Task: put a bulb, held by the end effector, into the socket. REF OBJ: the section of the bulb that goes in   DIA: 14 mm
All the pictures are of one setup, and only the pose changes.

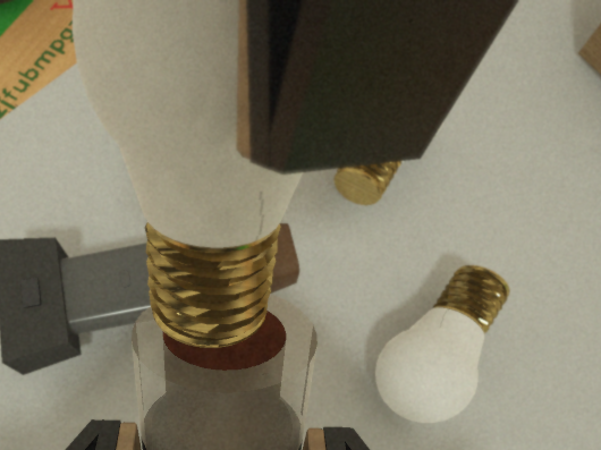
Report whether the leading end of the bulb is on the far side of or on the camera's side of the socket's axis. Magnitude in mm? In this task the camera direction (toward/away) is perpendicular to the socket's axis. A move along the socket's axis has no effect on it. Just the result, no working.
0.4 mm to the camera's side

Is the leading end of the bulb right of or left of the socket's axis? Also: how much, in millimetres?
1.9 mm left

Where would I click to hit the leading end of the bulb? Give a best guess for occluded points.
(209, 308)

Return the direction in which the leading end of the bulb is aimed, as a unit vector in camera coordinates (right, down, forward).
[-0.05, 0.69, 0.72]

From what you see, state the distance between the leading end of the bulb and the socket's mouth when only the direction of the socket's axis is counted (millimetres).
3.6

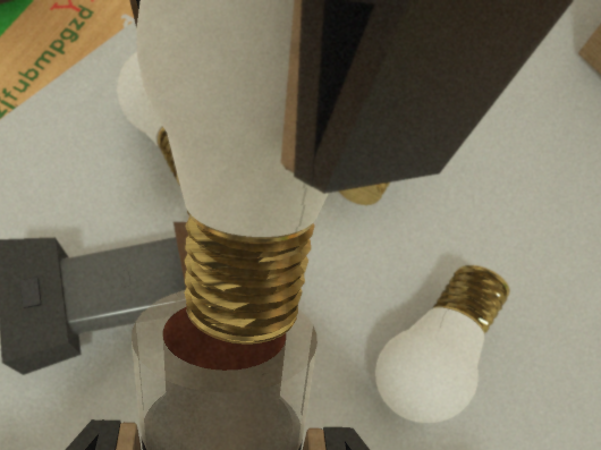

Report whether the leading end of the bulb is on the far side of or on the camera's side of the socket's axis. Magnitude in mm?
1.3 mm to the far side

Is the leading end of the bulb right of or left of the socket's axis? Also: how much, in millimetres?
1.9 mm right

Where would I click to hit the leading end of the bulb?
(241, 310)

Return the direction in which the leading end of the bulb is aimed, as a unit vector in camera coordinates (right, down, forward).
[-0.06, 0.76, 0.64]

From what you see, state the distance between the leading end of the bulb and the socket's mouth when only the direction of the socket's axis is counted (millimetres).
2.4
